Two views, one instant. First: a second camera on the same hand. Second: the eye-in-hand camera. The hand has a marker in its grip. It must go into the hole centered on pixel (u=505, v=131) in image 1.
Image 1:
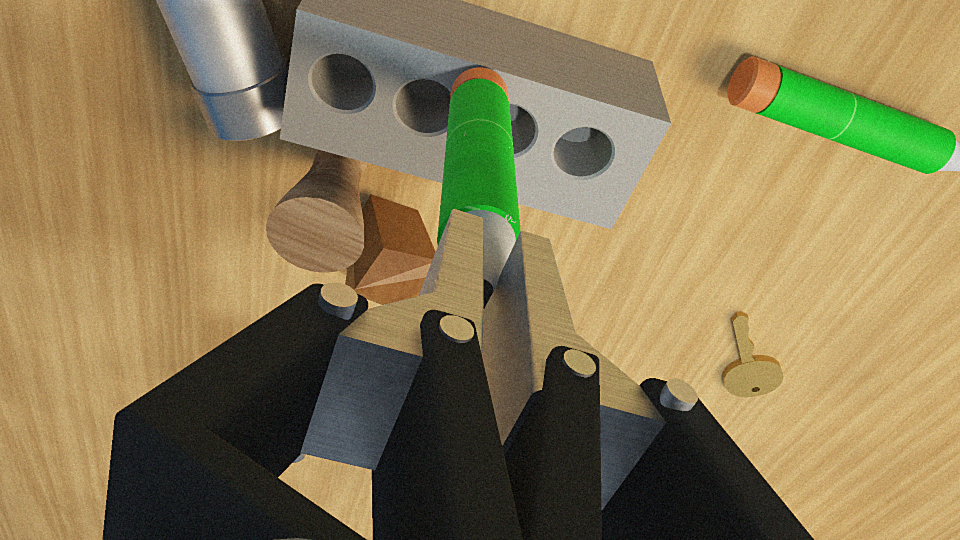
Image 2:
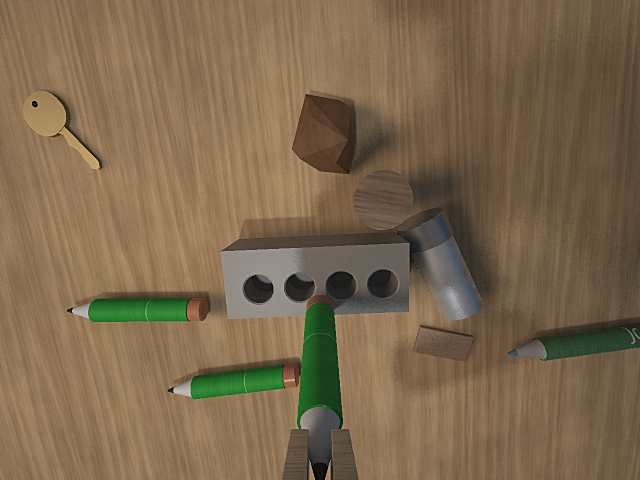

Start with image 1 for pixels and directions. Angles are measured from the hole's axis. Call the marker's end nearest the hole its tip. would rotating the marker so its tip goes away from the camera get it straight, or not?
no
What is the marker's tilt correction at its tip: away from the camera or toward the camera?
The tip needs 8° toward the camera.
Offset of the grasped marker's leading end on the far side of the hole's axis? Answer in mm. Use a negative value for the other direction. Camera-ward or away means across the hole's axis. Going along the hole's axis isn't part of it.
-13.4
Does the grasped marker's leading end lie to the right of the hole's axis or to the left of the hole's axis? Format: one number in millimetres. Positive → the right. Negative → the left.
-8.2
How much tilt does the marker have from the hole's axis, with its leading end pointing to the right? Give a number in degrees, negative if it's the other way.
-2
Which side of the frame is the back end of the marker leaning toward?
Right
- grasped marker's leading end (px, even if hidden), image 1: (479, 94)
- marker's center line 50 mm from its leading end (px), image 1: (479, 175)
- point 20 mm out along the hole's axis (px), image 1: (504, 169)
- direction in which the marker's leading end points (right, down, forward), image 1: [0.00, -0.57, 0.82]
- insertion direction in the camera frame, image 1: [0.04, -0.68, 0.74]
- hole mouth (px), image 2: (300, 287)
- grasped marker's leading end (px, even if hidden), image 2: (320, 306)
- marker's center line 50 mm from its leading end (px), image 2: (320, 366)
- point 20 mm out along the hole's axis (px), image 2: (297, 300)
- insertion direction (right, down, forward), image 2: [0.01, -0.19, 0.98]
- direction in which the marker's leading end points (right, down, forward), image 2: [0.00, -0.32, 0.95]
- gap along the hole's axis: 3.0 mm
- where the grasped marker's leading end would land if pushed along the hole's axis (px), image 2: (320, 304)
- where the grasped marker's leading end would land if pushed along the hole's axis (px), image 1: (479, 89)
